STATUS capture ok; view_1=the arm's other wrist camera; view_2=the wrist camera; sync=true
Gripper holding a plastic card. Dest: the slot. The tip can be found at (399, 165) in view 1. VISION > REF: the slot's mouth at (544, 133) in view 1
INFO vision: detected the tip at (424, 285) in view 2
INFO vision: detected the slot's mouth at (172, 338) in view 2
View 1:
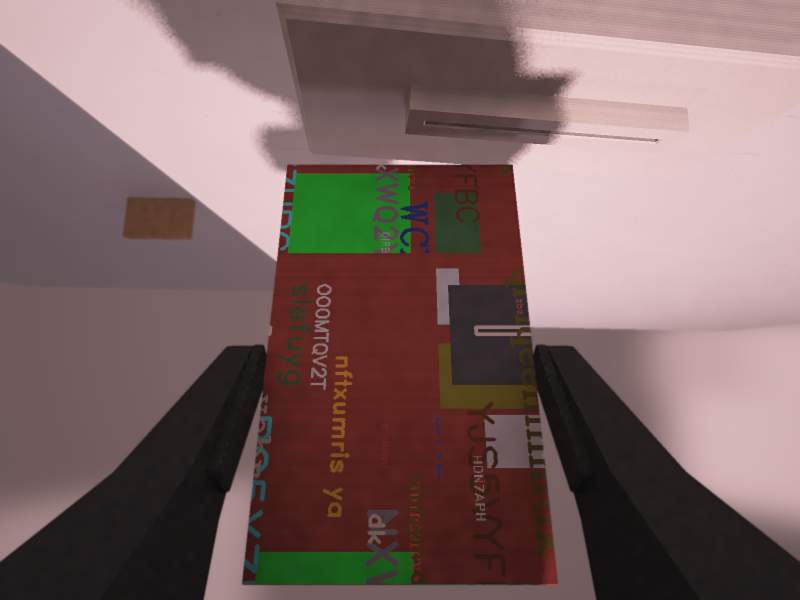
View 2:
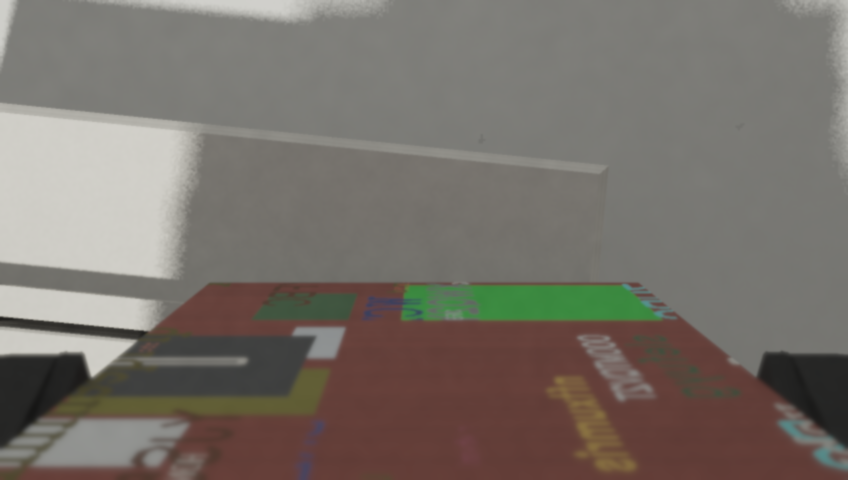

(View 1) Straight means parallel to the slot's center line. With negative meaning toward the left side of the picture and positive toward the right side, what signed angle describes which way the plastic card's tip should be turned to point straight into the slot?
+3°

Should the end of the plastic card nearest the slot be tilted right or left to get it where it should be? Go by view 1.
right

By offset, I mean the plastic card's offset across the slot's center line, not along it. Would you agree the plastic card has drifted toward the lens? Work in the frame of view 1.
No

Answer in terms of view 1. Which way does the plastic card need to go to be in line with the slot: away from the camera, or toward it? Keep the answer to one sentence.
It needs to go toward the camera.

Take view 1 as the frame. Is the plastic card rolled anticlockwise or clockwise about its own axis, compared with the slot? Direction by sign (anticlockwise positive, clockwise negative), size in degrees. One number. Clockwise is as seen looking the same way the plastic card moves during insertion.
6

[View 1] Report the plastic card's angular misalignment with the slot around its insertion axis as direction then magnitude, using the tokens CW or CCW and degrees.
CCW 6

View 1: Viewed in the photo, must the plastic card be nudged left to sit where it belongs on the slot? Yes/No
No

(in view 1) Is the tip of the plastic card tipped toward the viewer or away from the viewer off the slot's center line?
away
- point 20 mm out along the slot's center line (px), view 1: (547, 217)
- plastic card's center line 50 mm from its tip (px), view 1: (399, 373)
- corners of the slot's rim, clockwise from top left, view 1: (430, 122), (656, 140), (651, 143), (429, 125)
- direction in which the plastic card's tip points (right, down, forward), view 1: [0.00, -0.94, 0.33]
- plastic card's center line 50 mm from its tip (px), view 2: (424, 394)
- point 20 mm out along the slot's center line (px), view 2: (132, 346)
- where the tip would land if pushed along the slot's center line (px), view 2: (423, 285)
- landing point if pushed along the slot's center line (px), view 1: (400, 146)
